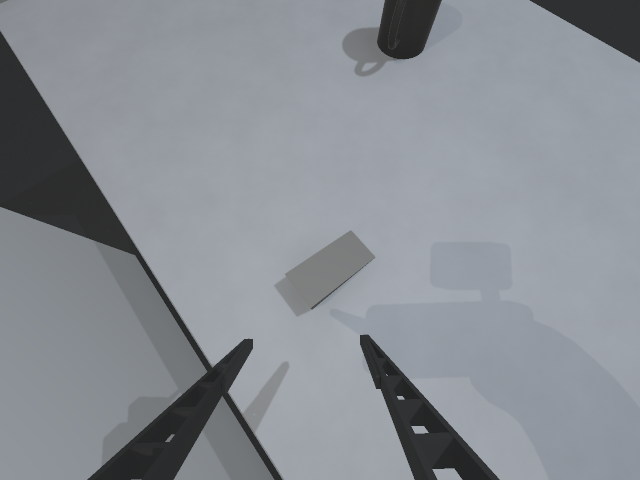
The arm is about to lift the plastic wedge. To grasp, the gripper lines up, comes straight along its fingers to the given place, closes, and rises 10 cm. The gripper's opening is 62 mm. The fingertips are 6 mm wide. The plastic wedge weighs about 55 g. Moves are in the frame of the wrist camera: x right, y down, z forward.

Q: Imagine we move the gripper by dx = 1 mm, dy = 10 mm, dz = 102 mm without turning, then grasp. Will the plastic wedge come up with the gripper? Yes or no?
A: No
